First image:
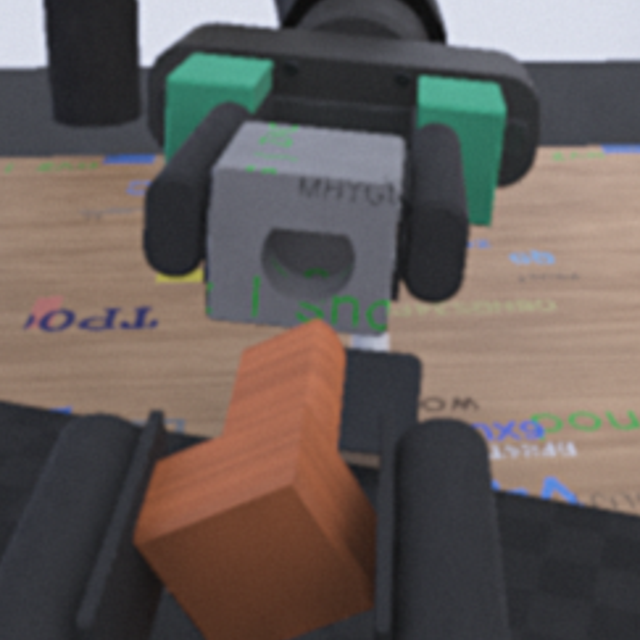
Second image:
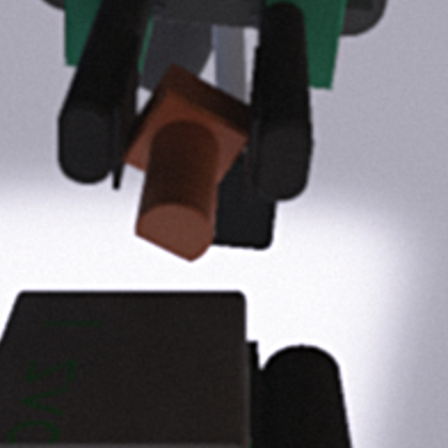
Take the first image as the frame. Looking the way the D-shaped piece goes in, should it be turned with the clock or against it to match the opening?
With it
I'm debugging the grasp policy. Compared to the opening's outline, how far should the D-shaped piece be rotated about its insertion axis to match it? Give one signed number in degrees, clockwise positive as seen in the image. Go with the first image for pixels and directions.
32°
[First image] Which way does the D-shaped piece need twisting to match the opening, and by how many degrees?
Clockwise, 32°
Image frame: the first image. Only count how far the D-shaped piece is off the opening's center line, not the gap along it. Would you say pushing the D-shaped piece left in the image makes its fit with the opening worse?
No
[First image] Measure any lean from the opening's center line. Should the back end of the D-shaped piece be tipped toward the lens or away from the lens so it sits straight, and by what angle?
Toward the lens, 7°
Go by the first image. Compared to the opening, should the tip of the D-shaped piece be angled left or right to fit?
Right.
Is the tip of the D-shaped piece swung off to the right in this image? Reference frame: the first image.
No.
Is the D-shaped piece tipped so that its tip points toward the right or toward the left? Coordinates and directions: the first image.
Its tip points toward the left.
